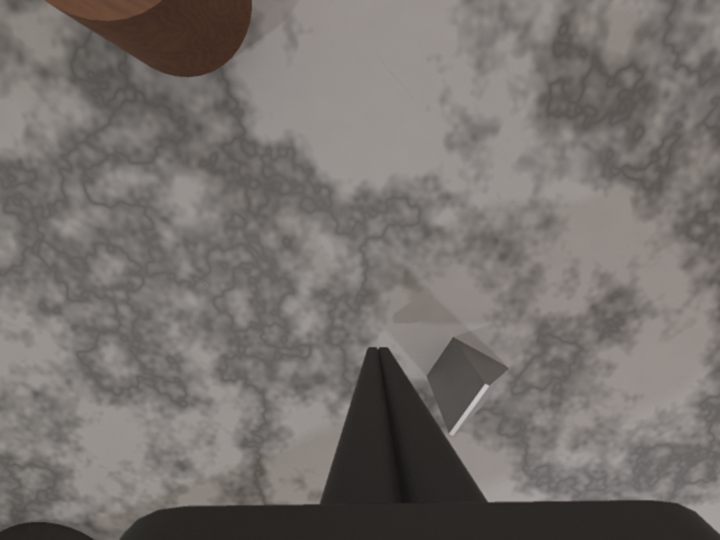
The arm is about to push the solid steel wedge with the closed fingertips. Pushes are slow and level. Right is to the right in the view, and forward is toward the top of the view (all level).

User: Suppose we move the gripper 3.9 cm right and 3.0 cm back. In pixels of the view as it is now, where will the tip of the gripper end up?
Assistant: [457, 406]

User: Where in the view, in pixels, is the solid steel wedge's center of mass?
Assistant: [468, 383]

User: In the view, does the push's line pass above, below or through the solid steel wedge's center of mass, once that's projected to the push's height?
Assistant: Below it

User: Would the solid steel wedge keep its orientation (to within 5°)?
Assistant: No.
